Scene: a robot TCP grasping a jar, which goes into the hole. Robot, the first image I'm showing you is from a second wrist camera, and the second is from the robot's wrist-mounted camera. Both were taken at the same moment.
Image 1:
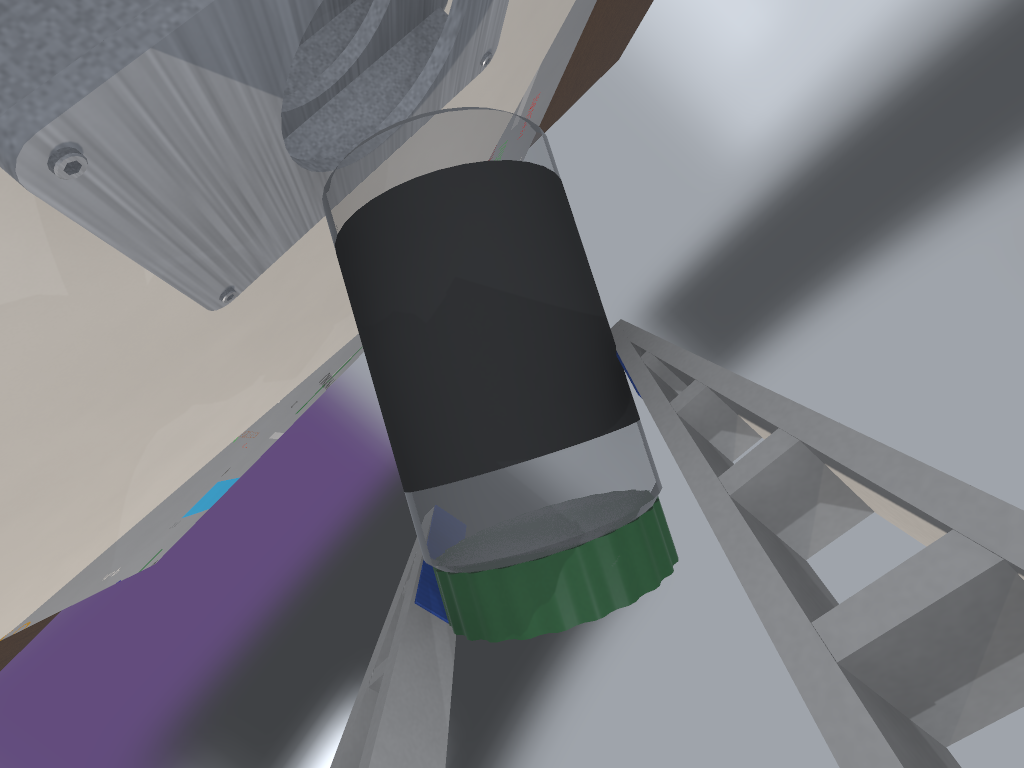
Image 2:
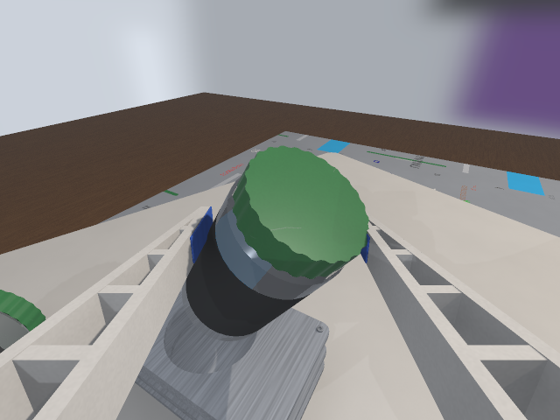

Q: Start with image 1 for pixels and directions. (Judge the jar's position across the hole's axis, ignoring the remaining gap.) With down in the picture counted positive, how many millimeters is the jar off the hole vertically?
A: 10 mm

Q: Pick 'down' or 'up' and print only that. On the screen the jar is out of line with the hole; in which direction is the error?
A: down

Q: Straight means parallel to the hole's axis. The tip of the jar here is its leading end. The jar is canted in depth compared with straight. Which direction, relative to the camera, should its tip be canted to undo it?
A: Toward the camera

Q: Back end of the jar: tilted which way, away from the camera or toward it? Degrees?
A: Toward the camera, 18°

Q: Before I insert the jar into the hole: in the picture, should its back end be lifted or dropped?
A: Lifted

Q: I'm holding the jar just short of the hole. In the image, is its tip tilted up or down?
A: Up

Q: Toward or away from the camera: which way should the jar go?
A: Toward the camera
